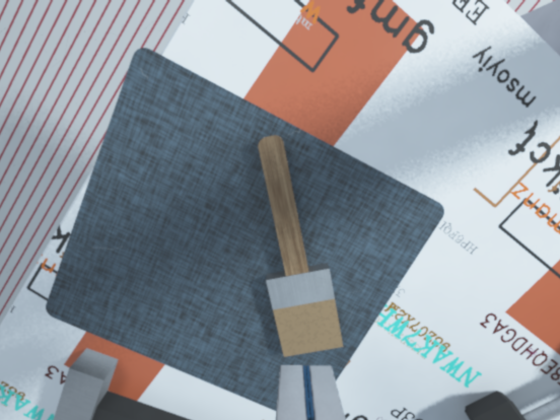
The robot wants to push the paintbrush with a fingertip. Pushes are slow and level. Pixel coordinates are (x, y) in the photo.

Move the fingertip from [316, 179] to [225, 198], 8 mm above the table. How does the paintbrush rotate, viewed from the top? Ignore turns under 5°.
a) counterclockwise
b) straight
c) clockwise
a
